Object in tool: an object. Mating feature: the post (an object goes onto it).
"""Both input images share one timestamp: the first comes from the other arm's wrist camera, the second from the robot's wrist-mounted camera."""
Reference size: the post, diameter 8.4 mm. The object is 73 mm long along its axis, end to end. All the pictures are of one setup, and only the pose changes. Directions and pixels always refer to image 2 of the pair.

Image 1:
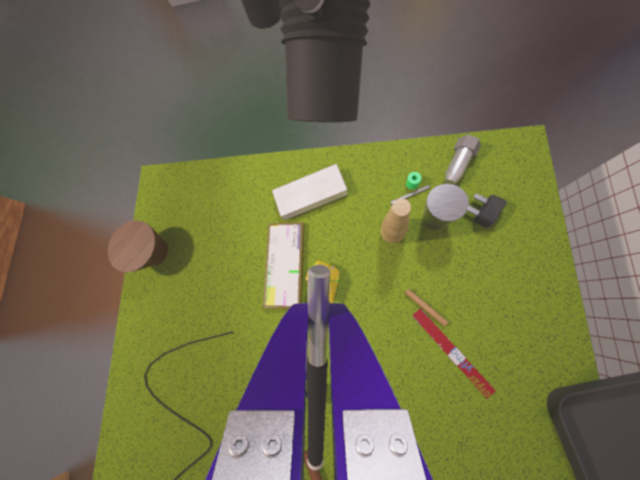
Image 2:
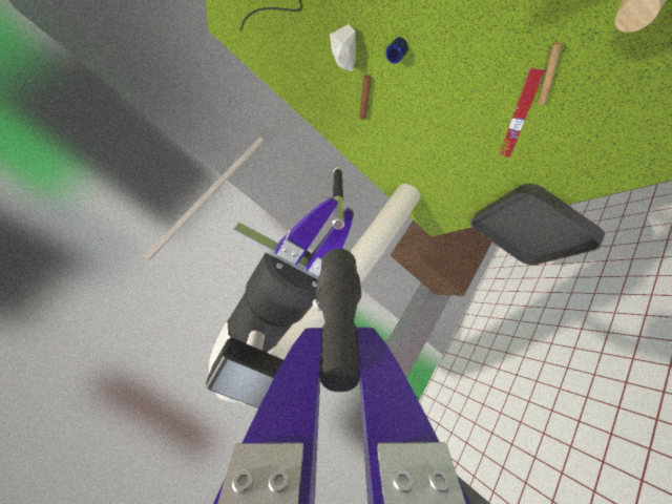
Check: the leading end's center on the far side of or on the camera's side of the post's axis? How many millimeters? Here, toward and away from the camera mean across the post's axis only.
0.0 mm
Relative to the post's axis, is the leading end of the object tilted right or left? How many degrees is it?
0°
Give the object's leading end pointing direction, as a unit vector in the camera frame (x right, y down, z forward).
[0.00, -0.51, 0.86]

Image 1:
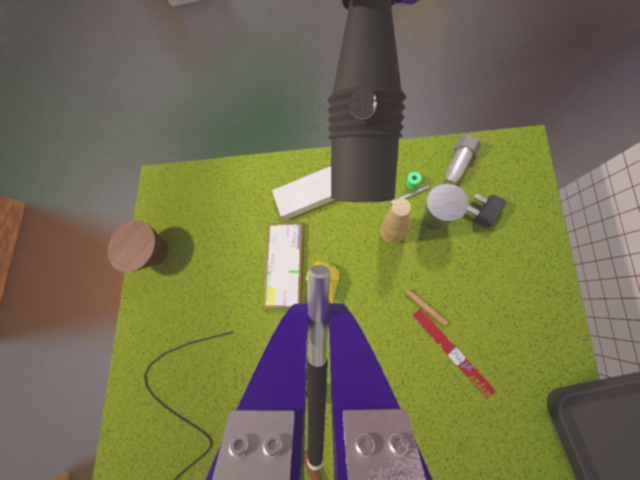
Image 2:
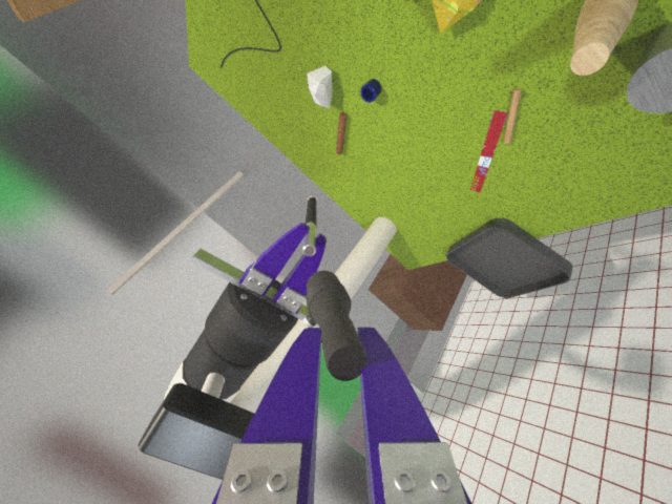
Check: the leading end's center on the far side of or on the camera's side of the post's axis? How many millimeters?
far side, 9.7 mm
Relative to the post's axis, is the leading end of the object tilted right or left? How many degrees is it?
left, 5°
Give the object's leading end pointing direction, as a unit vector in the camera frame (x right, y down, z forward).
[-0.15, -0.23, 0.96]
